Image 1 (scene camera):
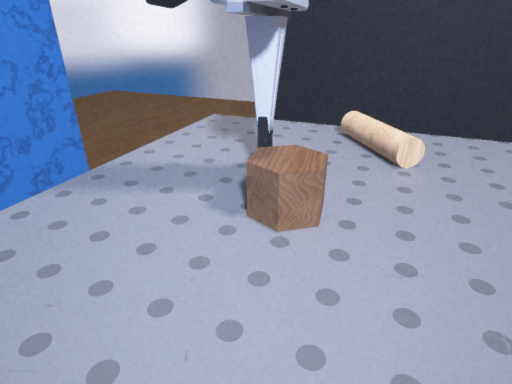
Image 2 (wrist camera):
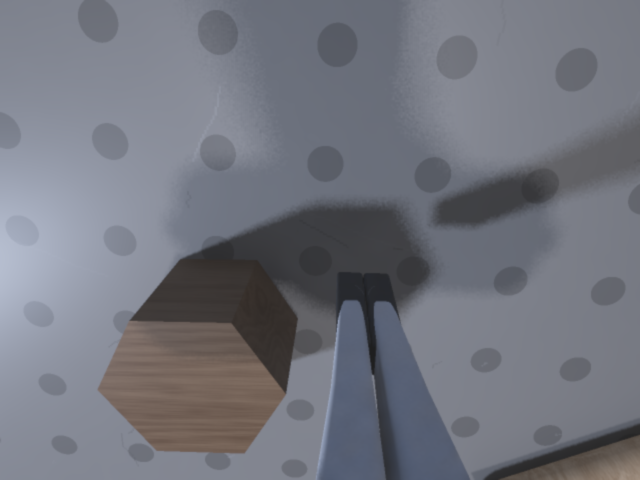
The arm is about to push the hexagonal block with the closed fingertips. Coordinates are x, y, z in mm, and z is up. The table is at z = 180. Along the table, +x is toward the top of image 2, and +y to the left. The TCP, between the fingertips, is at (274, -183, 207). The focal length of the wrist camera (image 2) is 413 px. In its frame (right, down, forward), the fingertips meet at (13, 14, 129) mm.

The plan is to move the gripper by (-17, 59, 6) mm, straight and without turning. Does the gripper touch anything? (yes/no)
yes

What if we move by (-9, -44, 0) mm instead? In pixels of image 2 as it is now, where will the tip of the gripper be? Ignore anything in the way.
(501, 314)

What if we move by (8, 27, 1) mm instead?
(273, 262)

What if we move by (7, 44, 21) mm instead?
(201, 296)
